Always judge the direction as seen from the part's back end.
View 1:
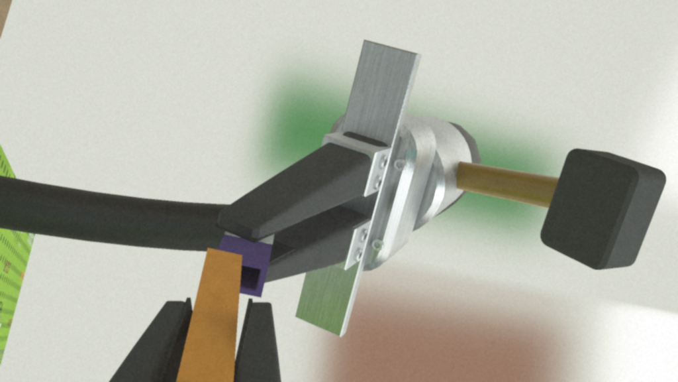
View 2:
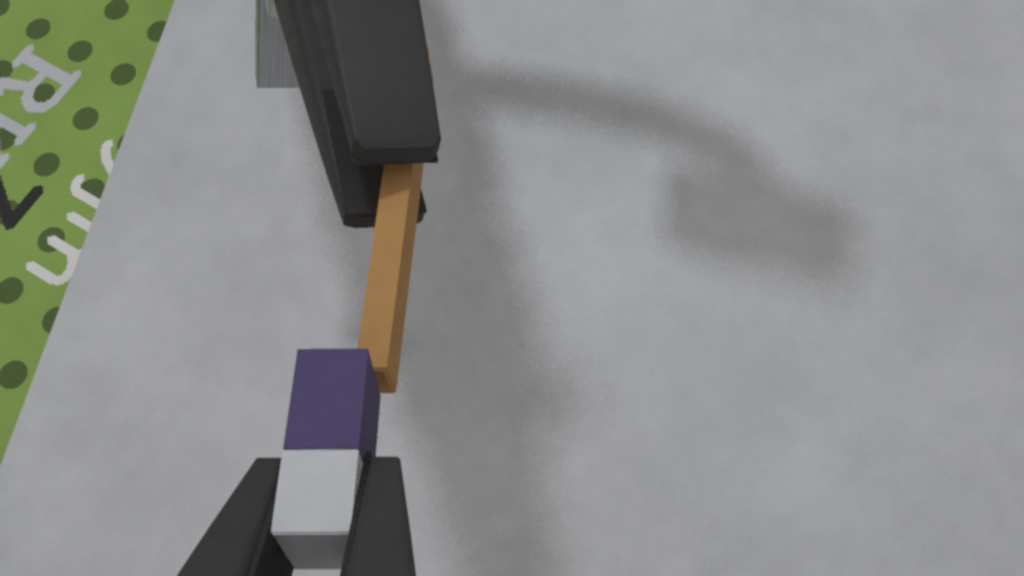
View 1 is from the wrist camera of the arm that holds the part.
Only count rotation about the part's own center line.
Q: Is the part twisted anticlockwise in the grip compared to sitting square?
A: No
